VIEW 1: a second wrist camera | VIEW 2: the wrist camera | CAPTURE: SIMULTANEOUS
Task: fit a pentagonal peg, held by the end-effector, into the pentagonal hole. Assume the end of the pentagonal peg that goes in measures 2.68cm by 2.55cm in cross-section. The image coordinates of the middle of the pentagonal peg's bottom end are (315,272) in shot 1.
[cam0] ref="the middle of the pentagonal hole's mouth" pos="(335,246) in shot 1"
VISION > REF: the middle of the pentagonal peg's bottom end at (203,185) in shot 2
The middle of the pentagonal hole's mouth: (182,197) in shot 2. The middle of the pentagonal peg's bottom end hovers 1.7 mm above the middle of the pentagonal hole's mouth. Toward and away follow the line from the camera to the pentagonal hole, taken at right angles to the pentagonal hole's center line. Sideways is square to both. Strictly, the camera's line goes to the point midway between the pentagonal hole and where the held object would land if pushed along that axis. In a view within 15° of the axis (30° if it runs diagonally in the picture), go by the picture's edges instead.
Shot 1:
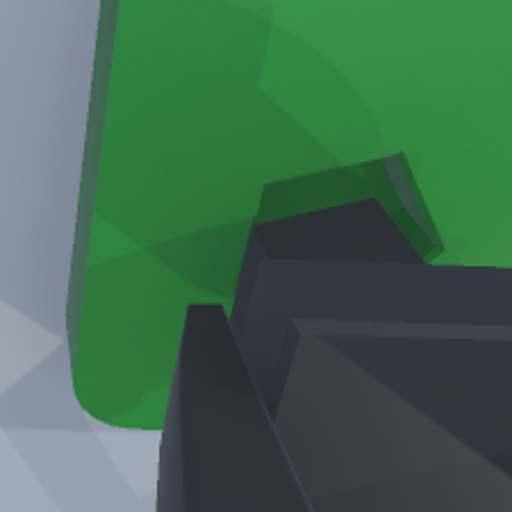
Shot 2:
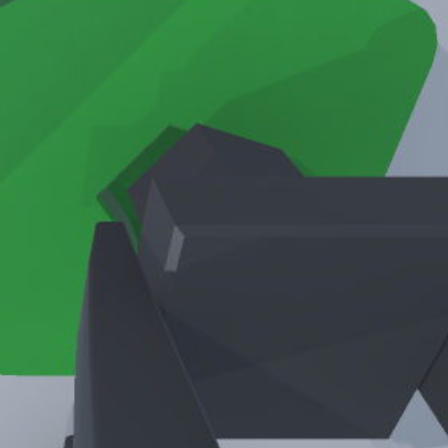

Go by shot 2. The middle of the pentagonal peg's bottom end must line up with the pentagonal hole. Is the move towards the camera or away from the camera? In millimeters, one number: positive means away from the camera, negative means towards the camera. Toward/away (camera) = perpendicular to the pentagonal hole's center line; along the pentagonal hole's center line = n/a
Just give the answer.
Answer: +1.6
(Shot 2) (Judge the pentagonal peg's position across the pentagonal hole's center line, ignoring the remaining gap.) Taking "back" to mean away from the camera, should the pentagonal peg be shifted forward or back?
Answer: back
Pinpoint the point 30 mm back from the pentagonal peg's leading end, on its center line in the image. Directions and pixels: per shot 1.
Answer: (395,414)
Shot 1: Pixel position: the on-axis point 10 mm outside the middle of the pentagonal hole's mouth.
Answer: (360,284)
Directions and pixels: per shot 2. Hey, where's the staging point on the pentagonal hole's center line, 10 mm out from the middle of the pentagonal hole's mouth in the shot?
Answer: (199,229)
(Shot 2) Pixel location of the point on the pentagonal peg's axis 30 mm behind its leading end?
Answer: (268,298)
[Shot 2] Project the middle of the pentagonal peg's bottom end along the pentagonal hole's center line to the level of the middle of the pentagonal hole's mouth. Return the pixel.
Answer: (200,180)
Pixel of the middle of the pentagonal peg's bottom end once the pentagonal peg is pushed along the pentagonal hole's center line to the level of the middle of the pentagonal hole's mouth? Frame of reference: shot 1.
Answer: (312,266)
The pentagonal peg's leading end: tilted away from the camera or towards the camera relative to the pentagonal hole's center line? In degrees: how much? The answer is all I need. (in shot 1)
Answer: 0 degrees
